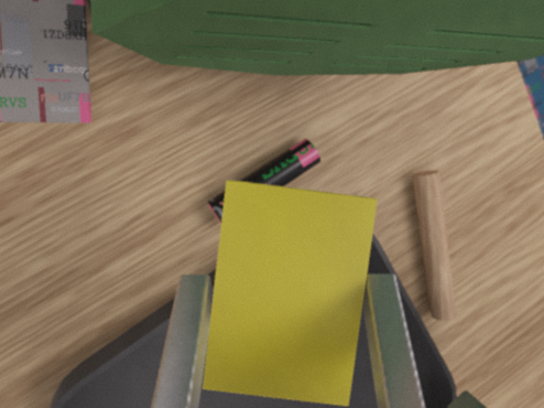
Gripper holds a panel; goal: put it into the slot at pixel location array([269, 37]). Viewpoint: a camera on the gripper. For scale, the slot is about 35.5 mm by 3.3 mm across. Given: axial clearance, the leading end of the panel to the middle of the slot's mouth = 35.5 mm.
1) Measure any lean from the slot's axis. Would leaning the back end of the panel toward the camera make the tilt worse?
Yes

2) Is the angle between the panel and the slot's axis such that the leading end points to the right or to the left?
Right

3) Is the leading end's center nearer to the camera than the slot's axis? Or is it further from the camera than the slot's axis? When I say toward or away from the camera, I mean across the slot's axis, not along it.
Nearer

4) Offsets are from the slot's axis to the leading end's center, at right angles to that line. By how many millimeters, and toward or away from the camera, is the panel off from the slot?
7.5 mm toward the camera.

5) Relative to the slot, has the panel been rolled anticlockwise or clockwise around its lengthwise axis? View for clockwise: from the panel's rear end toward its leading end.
Anticlockwise

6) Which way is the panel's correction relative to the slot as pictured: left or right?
Left

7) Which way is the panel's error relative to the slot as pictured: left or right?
Right
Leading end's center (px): (301, 189)
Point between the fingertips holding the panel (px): (287, 288)
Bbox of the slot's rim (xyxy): [193, 31, 339, 43]
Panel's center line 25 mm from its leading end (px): (288, 293)
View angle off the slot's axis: 79°
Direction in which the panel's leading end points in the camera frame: [0.12, -0.99, -0.08]
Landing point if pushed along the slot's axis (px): (302, 30)
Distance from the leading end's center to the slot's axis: 10.7 mm
